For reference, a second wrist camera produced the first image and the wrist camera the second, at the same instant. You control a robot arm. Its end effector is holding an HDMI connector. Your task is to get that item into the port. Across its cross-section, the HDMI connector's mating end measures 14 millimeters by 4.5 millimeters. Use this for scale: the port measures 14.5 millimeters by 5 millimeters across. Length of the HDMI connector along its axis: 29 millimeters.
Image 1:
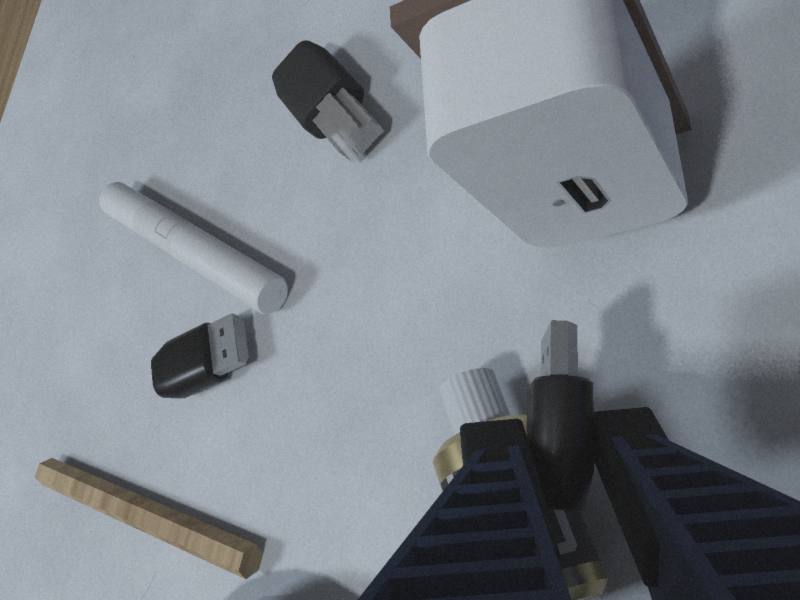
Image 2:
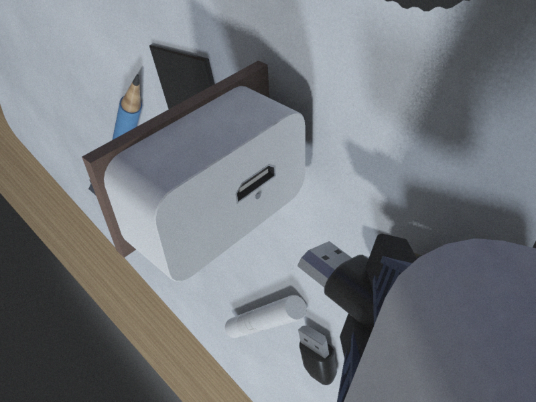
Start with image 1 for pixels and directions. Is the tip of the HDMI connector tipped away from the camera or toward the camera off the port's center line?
toward
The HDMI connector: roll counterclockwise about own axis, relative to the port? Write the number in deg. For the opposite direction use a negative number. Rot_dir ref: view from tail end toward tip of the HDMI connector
-27
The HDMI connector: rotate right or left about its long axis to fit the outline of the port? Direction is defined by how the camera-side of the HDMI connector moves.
left
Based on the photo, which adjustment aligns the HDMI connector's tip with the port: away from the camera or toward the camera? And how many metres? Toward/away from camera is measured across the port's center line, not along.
away, 0.002 m
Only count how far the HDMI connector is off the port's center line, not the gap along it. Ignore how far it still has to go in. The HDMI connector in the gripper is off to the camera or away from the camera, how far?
To the camera, 2 mm.
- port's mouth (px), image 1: [586, 194]
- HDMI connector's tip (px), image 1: [559, 330]
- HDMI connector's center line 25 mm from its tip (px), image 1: [558, 484]
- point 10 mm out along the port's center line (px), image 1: [593, 245]
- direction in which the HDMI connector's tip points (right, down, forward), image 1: [0.06, -0.96, 0.27]
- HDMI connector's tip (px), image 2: [315, 251]
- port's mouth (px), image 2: [256, 181]
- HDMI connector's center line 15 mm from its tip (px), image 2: [362, 287]
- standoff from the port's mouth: 0.025 m
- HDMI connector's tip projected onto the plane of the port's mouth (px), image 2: [246, 206]
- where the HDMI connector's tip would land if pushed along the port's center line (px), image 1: [543, 194]
